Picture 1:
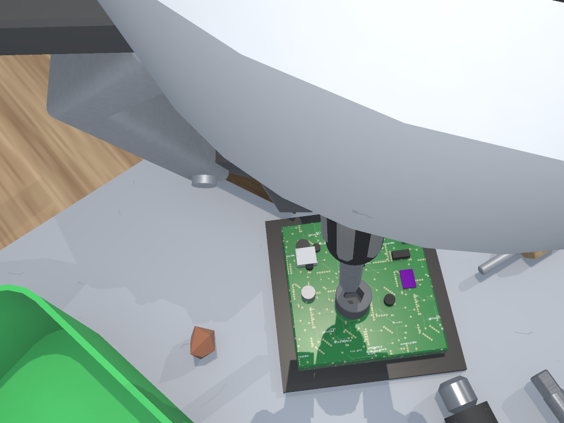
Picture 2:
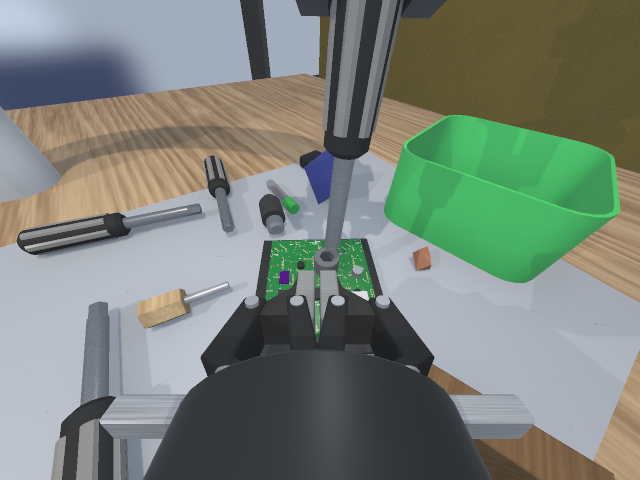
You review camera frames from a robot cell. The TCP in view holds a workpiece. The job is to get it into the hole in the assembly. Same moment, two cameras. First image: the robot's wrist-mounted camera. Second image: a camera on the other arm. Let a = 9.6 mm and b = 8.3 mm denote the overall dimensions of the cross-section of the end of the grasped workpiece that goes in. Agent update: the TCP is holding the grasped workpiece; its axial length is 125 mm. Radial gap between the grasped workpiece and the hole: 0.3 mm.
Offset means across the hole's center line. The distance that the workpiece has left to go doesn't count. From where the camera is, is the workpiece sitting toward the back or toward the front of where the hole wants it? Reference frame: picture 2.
front
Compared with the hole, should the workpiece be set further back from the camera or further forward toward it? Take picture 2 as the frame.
Further back
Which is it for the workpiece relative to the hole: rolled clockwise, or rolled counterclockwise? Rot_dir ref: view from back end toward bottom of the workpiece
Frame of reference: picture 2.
clockwise
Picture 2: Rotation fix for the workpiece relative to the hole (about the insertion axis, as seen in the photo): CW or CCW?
CCW
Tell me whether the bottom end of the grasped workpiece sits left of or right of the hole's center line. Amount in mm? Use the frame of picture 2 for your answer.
3 mm right
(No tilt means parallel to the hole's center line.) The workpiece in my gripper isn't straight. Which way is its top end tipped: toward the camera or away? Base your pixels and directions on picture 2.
Away from the camera.
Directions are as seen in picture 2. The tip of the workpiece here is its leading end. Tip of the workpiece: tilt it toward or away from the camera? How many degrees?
Away, 4°
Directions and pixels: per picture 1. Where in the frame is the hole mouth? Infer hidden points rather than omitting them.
[353, 294]
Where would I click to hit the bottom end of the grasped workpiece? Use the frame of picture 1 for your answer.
[349, 283]
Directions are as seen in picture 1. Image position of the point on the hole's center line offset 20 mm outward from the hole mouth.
[356, 280]
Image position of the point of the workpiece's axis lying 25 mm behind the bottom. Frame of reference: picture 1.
[351, 268]
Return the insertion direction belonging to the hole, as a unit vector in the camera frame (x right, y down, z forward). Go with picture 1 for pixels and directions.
[0.06, 0.45, 0.89]
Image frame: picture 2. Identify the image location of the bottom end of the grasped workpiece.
[331, 246]
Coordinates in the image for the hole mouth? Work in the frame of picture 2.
[326, 256]
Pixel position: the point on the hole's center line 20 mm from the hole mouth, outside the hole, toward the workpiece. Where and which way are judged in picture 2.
[328, 235]
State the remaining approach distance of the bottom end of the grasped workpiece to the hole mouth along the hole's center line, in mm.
12 mm
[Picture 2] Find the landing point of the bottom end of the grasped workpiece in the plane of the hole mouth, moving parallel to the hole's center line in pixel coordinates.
[330, 258]
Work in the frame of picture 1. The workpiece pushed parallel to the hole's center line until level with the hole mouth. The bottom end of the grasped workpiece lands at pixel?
[348, 291]
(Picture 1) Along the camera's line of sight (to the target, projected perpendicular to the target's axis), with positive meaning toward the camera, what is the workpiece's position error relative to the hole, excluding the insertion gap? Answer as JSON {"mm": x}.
{"mm": -1}
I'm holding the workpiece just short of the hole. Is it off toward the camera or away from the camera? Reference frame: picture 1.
It's off away from the camera.
